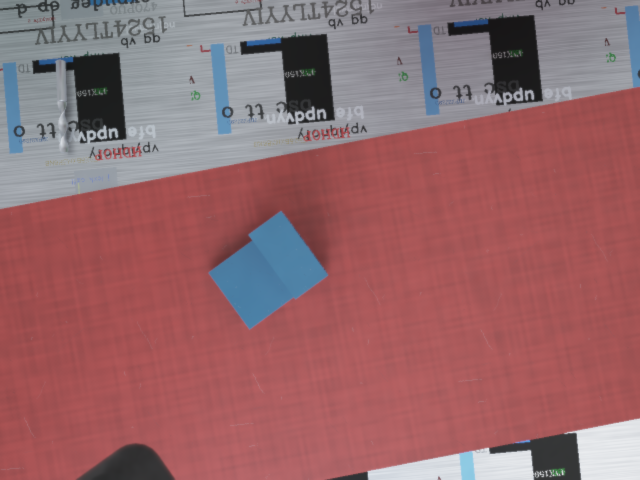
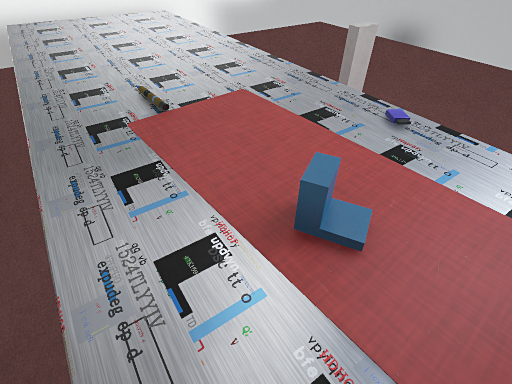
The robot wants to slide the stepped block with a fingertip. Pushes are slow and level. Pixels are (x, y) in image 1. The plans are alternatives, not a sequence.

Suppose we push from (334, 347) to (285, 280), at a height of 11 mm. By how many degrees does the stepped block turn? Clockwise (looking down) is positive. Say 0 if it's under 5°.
11

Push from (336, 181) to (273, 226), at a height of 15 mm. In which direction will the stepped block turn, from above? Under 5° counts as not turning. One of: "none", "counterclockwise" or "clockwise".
counterclockwise

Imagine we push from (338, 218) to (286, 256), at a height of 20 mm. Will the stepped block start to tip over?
No

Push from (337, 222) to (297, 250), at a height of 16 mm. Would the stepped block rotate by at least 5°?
No
